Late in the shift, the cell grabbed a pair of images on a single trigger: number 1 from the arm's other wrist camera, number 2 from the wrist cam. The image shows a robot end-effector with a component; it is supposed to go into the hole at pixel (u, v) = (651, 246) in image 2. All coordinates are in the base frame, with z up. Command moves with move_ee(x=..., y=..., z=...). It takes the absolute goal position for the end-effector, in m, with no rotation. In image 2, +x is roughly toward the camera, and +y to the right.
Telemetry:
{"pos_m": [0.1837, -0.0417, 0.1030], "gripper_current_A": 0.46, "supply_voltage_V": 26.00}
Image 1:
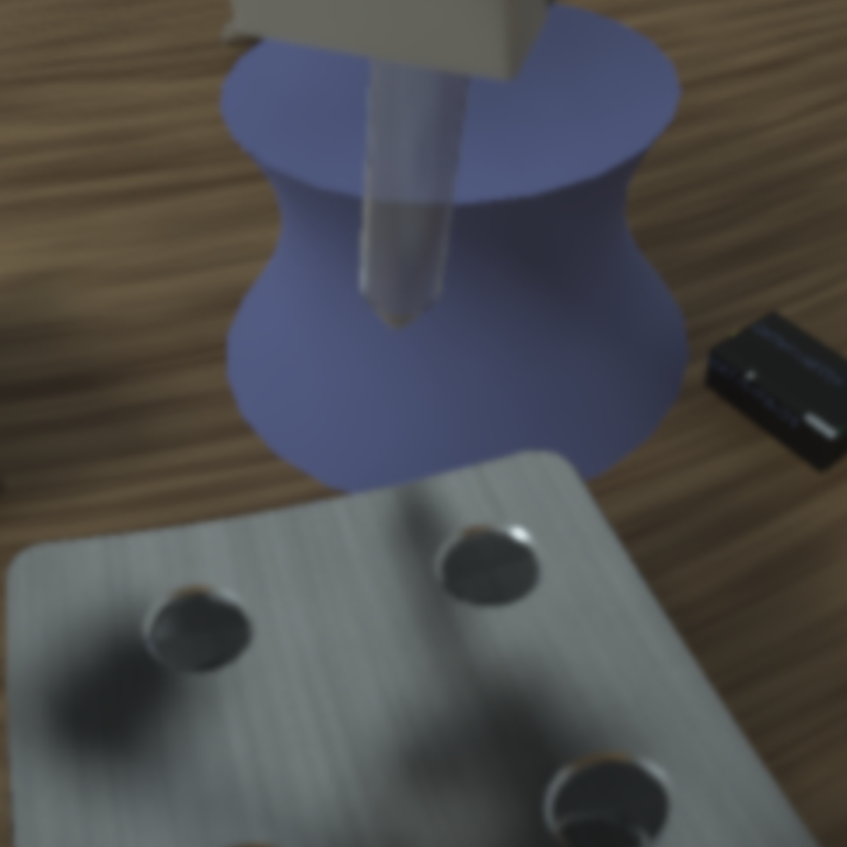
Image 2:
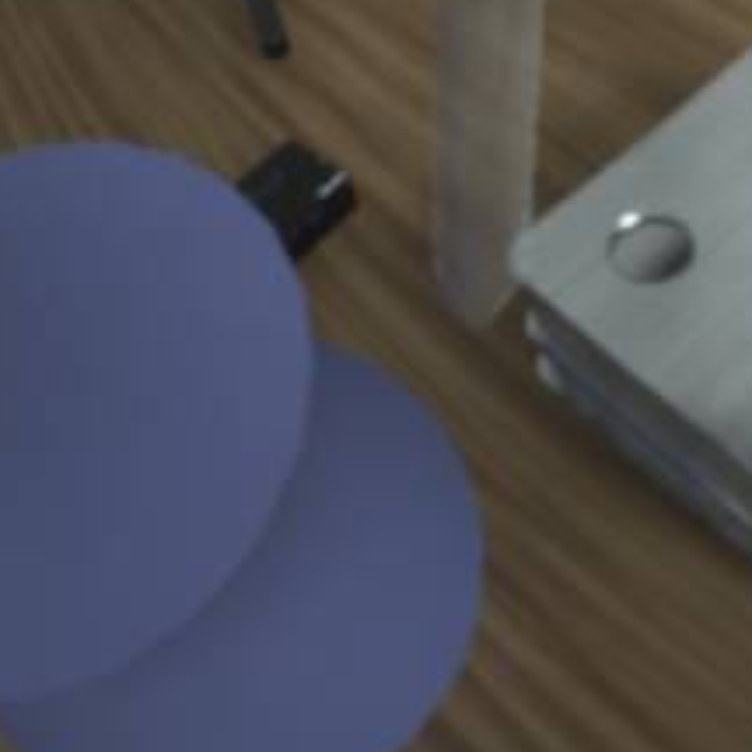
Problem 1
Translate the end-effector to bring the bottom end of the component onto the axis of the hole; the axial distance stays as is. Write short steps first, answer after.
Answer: Now at [0.1837, -0.0417, 0.1030]
Move by [-0.0187, 0.0199, 0.0000]
x: 0.1837 - 0.0187 = 0.1650
y: -0.0417 + 0.0199 = -0.0218
z: 0.1030 + 0.0000 = 0.1030
=> move_ee(x=0.1650, y=-0.0218, z=0.1030)
